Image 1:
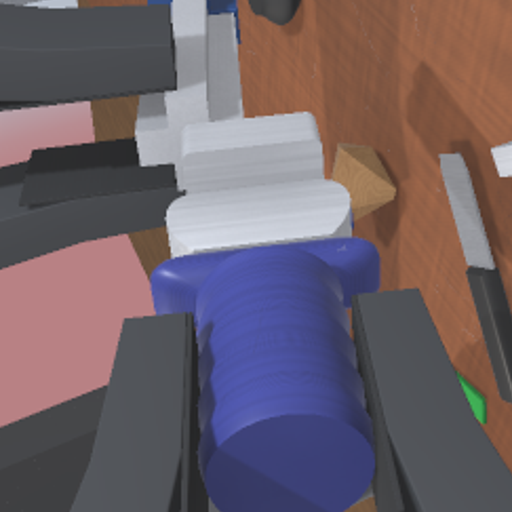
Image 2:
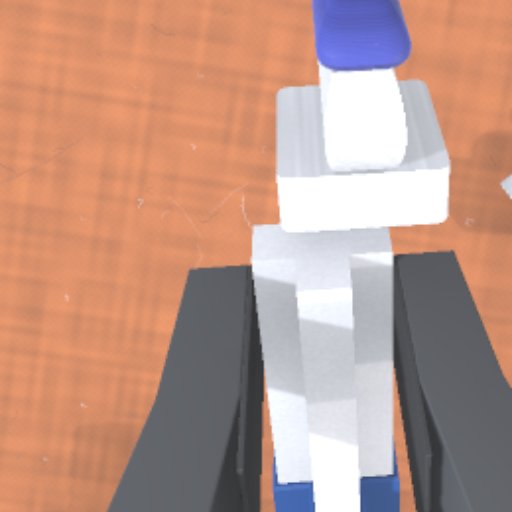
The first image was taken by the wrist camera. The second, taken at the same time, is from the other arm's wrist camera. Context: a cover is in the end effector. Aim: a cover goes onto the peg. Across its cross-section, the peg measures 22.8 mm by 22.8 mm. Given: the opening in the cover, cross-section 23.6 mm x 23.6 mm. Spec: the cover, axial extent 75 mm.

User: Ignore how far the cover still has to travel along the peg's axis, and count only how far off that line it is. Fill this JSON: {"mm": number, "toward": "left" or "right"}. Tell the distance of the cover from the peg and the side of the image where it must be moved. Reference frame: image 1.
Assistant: {"mm": 13, "toward": "left"}
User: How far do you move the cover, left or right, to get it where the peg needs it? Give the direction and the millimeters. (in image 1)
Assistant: 13 mm left
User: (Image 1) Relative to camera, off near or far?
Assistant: Far
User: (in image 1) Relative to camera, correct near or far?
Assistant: Near
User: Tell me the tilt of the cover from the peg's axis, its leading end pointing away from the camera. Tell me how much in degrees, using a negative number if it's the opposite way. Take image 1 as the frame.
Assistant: 0
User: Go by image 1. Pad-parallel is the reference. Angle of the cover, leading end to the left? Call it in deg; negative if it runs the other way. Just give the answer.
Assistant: 1
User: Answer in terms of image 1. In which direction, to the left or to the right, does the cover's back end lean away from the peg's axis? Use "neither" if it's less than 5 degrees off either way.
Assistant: neither
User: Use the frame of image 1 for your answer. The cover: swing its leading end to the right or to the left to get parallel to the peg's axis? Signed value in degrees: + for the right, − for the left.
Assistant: 1
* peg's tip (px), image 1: (191, 144)
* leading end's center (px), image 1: (253, 173)
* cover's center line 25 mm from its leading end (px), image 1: (262, 246)
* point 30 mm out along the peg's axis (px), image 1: (190, 230)
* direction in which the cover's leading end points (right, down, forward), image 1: [-0.10, -0.45, 0.89]
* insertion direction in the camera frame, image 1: [-0.09, -0.45, 0.89]
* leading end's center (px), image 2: (358, 177)
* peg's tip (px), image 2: (320, 238)
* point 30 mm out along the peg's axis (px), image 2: (311, 84)
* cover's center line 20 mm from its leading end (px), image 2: (356, 80)
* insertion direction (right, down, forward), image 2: [0.04, 0.87, 0.50]
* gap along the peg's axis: 2 mm
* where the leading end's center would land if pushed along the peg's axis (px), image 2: (358, 187)
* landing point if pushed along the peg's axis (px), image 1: (253, 167)
